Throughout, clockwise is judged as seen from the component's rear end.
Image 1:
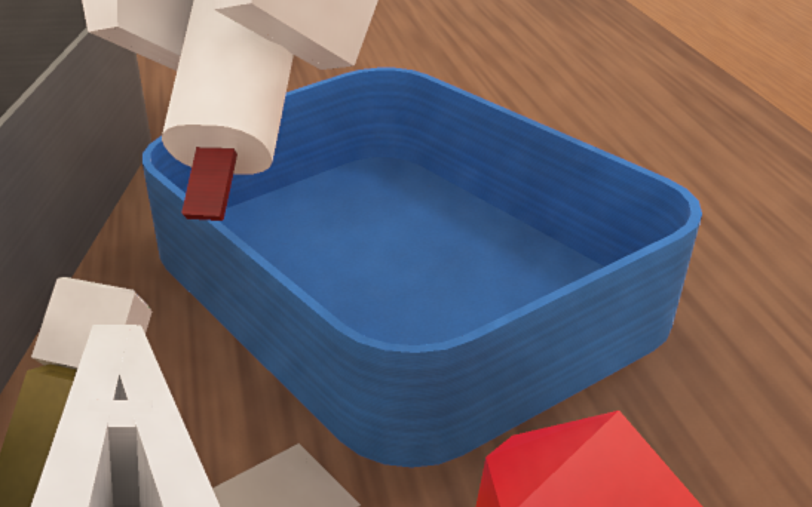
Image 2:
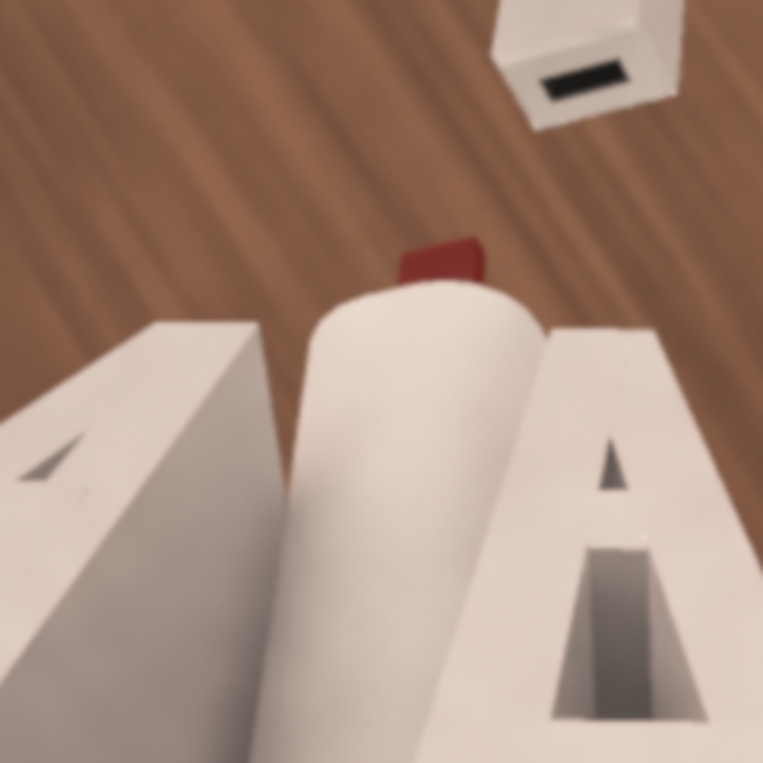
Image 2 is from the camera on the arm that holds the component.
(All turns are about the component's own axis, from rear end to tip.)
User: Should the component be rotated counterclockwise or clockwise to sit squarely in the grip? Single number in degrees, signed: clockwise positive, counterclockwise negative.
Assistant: 16.0
